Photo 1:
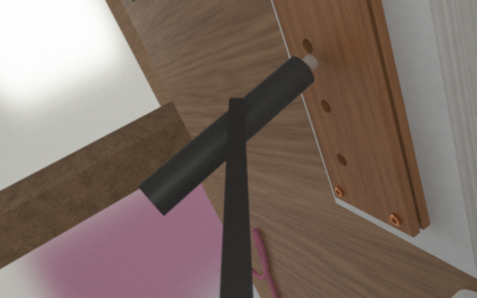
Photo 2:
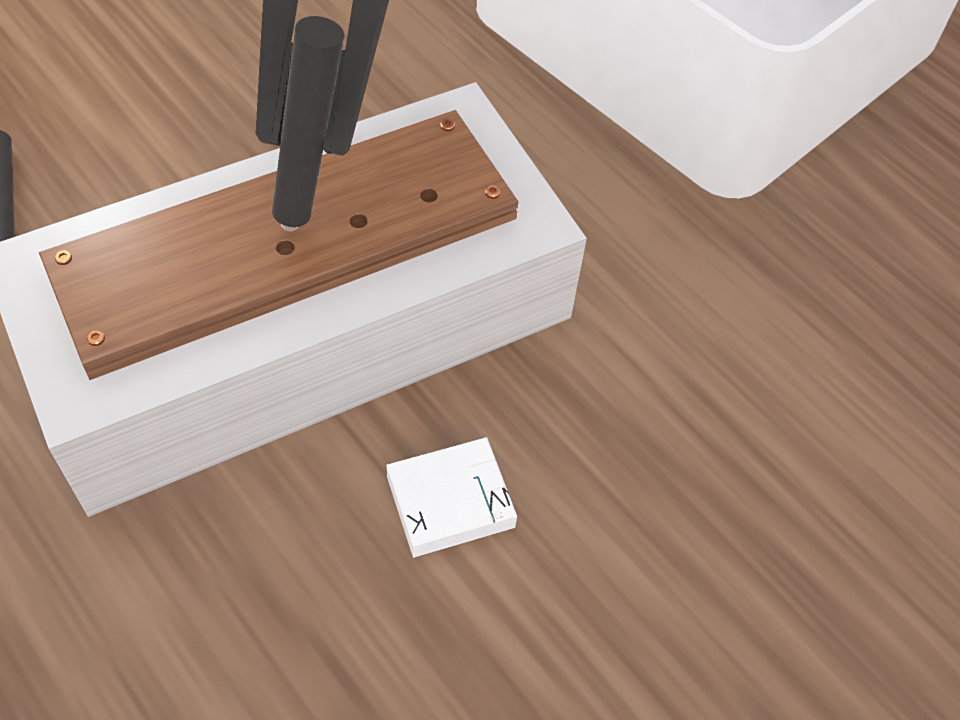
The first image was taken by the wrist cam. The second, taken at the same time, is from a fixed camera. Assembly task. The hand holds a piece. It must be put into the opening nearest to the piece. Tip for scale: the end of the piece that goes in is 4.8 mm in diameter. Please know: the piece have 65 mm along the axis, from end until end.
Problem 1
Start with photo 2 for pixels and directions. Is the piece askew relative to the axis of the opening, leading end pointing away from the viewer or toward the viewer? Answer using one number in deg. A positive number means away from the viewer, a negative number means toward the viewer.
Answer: -3

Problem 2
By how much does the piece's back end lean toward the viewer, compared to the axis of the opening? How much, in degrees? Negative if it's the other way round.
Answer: -3

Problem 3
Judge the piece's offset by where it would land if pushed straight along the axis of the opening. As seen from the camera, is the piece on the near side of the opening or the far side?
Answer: far

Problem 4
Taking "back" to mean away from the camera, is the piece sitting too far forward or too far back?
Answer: too far back

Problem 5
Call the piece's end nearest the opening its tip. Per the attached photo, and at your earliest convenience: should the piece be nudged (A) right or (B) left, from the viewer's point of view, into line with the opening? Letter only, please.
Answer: B

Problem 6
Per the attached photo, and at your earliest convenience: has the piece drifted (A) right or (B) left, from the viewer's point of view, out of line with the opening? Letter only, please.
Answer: A

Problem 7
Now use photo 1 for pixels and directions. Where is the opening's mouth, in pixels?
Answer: (307, 46)

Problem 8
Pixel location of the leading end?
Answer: (313, 60)

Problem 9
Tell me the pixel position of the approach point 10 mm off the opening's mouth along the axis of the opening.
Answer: (282, 59)

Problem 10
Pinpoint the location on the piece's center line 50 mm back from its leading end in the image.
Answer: (191, 166)

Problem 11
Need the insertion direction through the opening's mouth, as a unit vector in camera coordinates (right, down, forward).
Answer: [0.82, -0.48, 0.30]

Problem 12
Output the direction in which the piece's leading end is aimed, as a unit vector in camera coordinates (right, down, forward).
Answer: [0.74, -0.65, 0.20]

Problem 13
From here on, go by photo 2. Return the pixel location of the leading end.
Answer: (289, 225)

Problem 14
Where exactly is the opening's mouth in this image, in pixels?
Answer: (285, 247)

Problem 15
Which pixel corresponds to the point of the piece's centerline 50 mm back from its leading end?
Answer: (311, 82)

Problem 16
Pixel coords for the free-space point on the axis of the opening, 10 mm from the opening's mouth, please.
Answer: (281, 224)

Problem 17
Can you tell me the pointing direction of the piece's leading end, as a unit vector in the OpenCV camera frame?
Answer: [-0.23, 0.60, 0.77]

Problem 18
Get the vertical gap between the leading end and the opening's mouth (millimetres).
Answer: 2.5 mm

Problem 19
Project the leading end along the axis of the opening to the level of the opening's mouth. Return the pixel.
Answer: (290, 231)

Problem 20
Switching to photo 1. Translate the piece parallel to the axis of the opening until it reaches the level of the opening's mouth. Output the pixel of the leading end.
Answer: (319, 57)

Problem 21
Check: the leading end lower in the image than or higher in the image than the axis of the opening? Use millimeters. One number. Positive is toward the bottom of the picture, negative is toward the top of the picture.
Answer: 4.8

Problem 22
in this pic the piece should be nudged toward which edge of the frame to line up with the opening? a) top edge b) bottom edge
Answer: a
